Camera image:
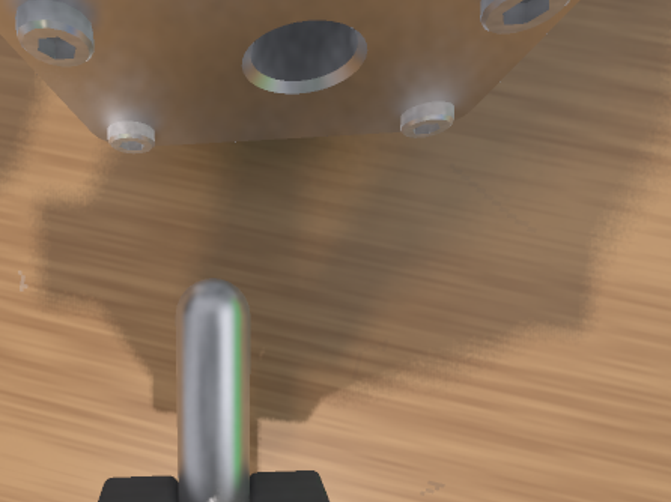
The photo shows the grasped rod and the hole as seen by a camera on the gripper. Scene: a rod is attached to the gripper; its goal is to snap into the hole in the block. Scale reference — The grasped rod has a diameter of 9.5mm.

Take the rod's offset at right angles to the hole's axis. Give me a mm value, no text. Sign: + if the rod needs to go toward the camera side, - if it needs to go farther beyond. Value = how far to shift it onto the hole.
6.6

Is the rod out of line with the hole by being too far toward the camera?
No

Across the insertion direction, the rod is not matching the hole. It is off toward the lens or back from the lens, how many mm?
Back from the lens, 6.6 mm.

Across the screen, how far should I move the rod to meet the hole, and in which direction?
10.5 mm to the right

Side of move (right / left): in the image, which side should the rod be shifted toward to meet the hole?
Right
